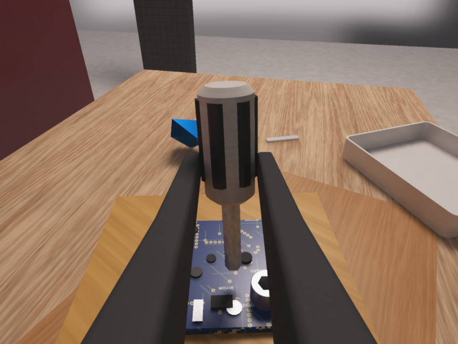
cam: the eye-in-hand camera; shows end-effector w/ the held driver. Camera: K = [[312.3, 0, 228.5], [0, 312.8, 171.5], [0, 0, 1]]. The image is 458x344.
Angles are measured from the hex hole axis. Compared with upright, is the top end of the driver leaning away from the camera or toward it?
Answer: away
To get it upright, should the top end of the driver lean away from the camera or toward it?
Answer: toward
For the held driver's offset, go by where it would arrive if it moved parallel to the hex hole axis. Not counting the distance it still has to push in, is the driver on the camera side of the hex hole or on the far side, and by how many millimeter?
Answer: On the far side, 7 mm.
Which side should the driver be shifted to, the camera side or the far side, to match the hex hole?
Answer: The camera side, 7 mm.
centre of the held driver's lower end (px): [233, 266]
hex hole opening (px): [267, 282]
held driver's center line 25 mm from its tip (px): [231, 224]
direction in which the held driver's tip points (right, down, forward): [0.04, 0.91, 0.42]
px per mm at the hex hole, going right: 2.1
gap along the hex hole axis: 2 mm
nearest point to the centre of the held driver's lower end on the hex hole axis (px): [267, 280]
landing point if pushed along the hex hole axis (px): [233, 268]
